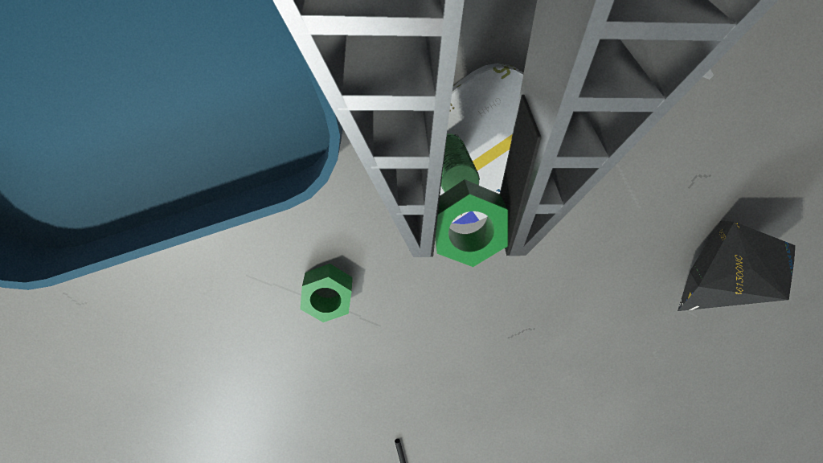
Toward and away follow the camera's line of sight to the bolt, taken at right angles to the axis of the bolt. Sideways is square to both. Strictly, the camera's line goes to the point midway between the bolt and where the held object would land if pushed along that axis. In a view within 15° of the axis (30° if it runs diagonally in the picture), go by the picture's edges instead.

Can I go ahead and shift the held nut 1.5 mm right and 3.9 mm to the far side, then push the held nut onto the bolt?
Not yet. That move goes the wrong way. Shift the held nut 1.5 mm right and 3.9 mm to the near side. Then push it straight on.
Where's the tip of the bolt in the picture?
(460, 182)
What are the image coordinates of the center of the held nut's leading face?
(466, 214)
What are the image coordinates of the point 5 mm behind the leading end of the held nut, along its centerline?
(469, 224)
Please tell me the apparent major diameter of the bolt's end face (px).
39 px
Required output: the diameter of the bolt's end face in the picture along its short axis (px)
35 px
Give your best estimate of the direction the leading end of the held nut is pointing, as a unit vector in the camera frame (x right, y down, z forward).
[-0.04, -0.48, 0.88]
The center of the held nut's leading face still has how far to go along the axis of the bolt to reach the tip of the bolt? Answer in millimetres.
9.9 mm
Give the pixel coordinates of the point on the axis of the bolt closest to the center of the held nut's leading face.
(467, 199)
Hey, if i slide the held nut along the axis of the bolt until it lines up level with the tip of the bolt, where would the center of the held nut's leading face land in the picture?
(459, 197)
